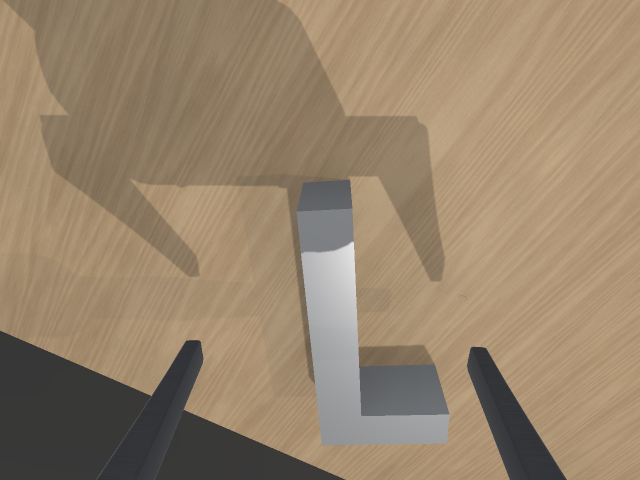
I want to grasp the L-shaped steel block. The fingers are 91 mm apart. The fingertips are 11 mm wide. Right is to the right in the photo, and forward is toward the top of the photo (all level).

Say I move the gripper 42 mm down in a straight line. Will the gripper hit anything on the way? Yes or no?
Yes
